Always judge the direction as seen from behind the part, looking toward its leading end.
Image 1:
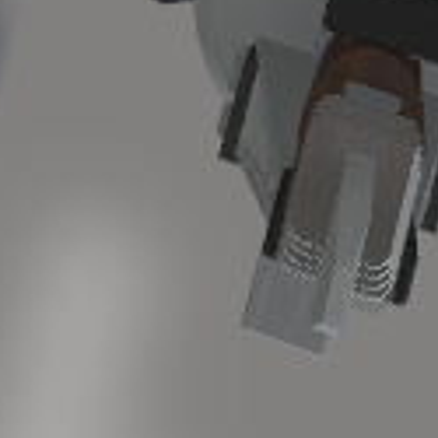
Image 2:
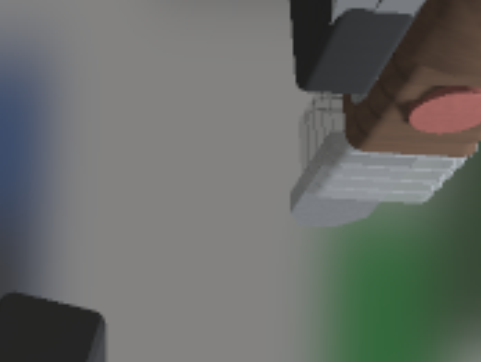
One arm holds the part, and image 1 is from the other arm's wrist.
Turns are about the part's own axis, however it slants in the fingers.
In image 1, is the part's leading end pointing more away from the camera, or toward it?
Toward
